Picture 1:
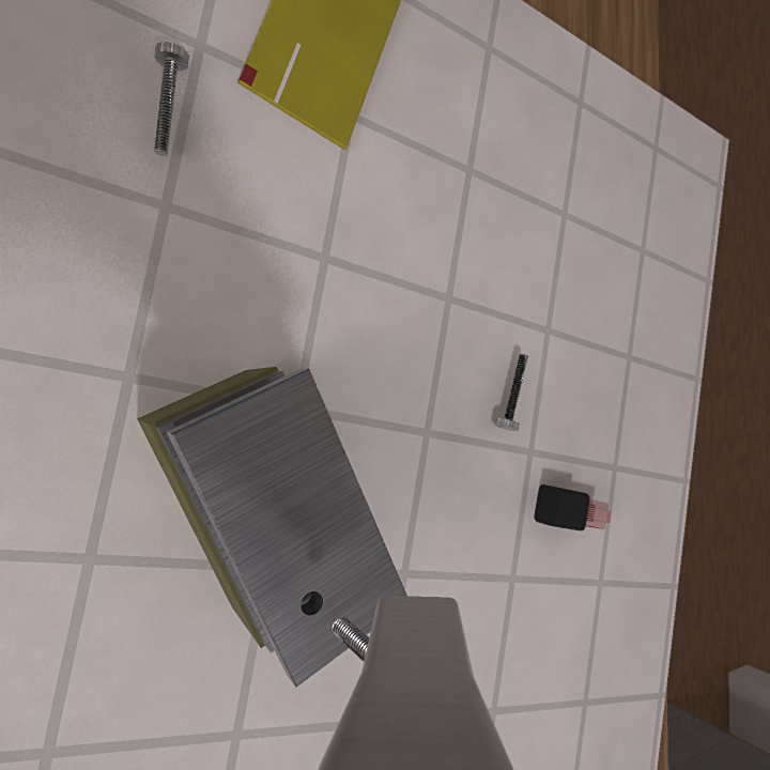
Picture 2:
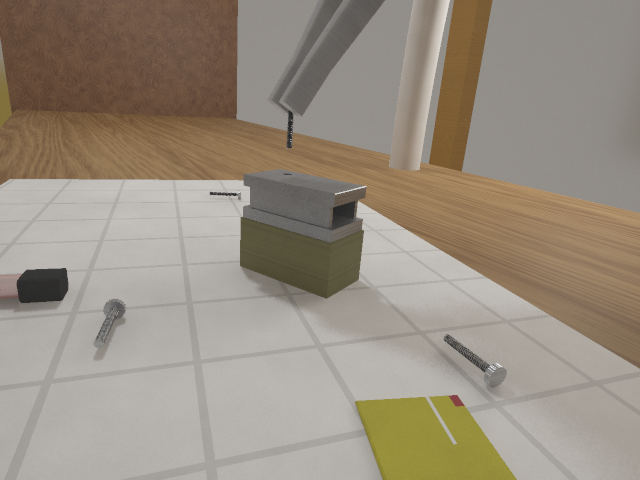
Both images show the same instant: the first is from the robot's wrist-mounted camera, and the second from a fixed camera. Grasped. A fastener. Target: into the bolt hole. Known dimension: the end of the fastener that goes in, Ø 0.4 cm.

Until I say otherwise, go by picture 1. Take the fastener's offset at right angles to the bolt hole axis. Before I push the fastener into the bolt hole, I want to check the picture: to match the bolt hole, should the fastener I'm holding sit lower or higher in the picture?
lower

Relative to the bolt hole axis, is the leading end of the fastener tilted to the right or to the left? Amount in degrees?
0 degrees

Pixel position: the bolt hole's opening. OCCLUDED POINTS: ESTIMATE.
(312, 603)

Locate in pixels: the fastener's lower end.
(340, 625)

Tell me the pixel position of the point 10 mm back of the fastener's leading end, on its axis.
(361, 644)

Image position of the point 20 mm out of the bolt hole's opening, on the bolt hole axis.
(348, 636)

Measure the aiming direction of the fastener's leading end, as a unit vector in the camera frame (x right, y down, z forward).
[-0.48, 0.01, 0.88]

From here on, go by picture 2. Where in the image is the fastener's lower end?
(289, 148)

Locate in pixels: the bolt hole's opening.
(287, 174)

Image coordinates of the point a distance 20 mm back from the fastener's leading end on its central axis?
(290, 113)

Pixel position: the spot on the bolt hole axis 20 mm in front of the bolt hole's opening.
(289, 141)

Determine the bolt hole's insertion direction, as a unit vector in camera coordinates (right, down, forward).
[-0.07, 0.94, 0.32]

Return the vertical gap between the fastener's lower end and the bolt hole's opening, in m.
0.016 m

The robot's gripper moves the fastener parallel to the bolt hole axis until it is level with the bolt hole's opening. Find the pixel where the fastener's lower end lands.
(287, 174)

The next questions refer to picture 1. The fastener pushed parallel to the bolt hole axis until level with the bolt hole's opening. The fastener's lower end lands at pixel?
(312, 600)
